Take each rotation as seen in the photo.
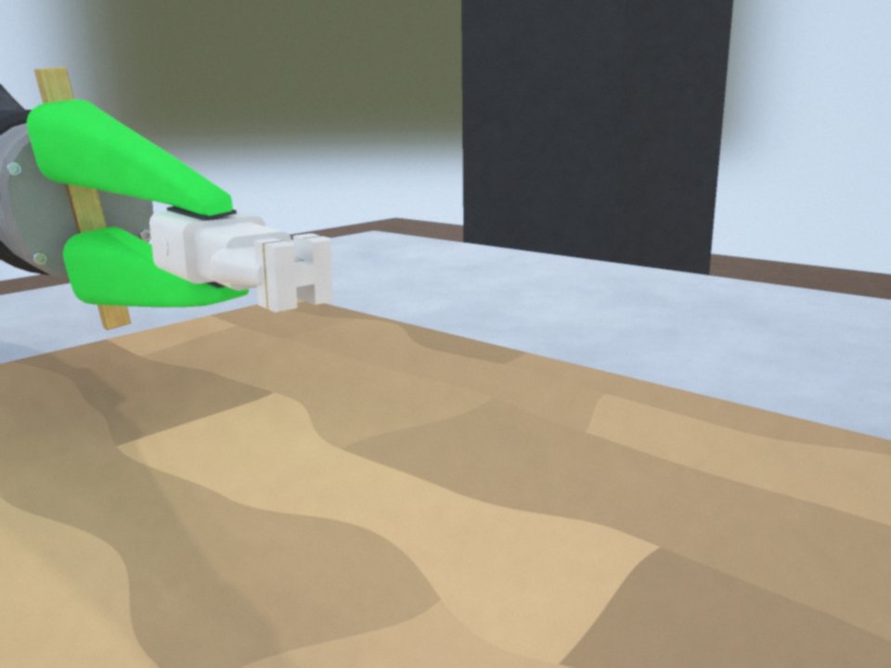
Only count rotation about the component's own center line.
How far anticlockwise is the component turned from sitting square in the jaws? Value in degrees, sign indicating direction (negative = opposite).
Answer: -7
